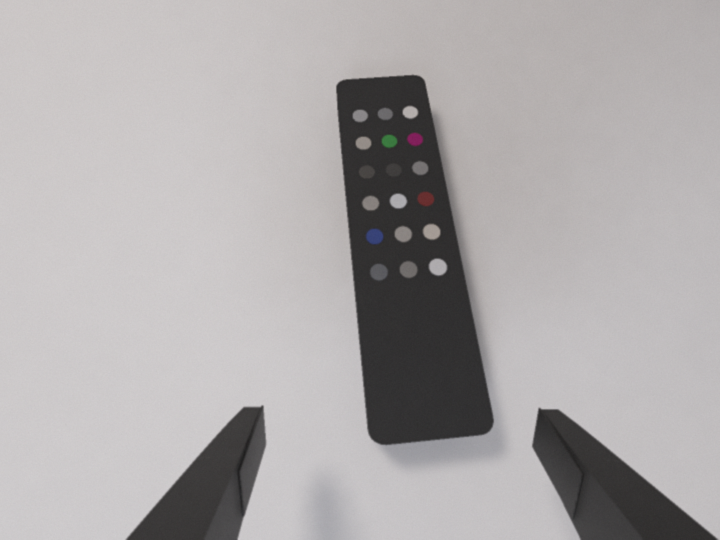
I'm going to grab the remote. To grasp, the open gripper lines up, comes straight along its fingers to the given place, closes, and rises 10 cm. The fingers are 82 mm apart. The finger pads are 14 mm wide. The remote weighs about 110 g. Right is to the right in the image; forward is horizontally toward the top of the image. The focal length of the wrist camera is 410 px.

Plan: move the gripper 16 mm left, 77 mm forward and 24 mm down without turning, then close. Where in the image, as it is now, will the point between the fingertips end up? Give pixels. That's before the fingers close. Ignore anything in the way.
(351, 234)

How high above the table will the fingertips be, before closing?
14 mm

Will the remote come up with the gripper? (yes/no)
no

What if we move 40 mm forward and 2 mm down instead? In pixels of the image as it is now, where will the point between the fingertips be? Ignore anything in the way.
(394, 303)

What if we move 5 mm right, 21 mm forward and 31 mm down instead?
(402, 371)
